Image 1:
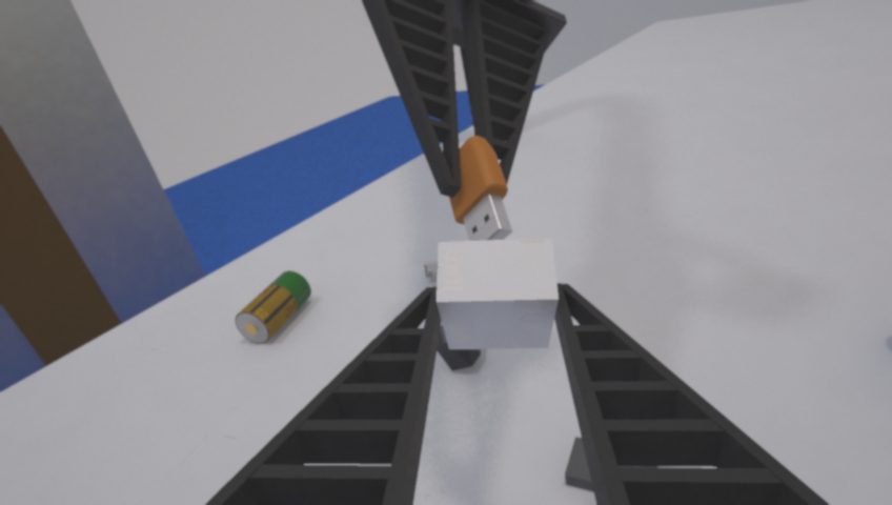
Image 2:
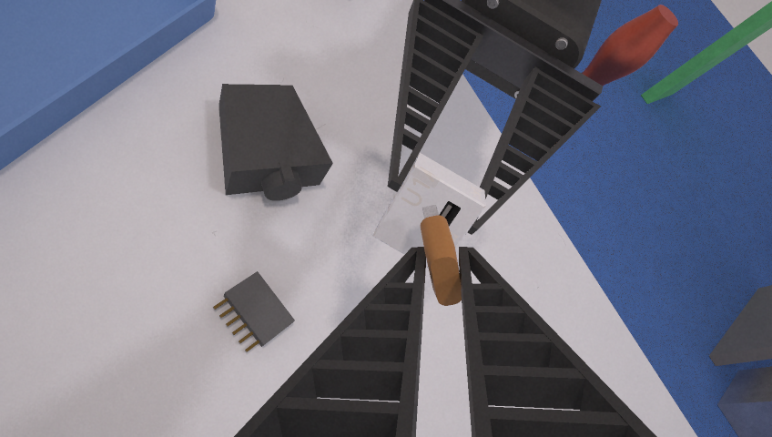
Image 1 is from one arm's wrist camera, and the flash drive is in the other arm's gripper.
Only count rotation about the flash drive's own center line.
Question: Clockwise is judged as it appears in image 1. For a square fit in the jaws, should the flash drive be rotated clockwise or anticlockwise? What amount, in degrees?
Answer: 8.8° anticlockwise
